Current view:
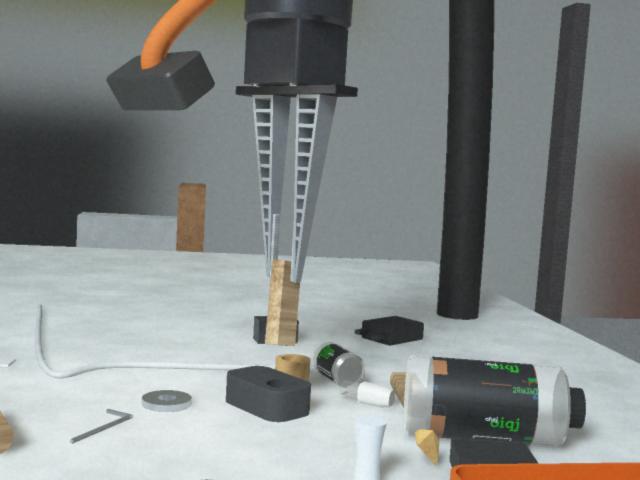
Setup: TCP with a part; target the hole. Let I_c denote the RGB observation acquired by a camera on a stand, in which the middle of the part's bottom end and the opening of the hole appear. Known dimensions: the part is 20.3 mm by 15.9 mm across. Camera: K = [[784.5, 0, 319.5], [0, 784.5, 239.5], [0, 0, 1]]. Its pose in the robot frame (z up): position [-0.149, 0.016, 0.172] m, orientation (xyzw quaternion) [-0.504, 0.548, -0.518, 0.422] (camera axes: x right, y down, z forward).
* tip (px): (280, 345)
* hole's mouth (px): (282, 383)
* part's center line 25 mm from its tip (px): (283, 307)
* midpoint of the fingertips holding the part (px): (283, 279)
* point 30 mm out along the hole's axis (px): (284, 339)
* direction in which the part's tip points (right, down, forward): [-0.08, 0.99, -0.15]
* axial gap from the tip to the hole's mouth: 25 mm
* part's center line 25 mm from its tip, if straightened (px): (282, 308)
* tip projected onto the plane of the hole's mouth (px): (278, 382)
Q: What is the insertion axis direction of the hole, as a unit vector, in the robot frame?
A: [0.00, 0.00, -1.00]
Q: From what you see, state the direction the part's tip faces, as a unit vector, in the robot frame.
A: [-0.25, 0.05, -0.97]
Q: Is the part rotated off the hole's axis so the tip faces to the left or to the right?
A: left
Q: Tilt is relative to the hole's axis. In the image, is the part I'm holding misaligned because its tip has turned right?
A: No
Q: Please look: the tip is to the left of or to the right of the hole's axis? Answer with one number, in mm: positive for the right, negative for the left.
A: -3
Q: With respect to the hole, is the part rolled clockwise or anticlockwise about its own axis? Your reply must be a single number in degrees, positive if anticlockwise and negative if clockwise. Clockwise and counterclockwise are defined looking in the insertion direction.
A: 4
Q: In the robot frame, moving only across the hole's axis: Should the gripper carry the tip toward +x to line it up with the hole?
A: no
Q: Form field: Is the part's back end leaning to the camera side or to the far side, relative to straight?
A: The back end leans 15° to the far side.
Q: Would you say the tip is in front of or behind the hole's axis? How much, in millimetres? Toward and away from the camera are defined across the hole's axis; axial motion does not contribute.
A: Unclear from this view: somewhere between 1 mm in front and 9 mm behind. A closer look or another angle would help.
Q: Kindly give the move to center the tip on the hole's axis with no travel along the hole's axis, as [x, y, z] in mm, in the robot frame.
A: [-3.4, -2.4, 0.0]
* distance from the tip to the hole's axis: 4 mm
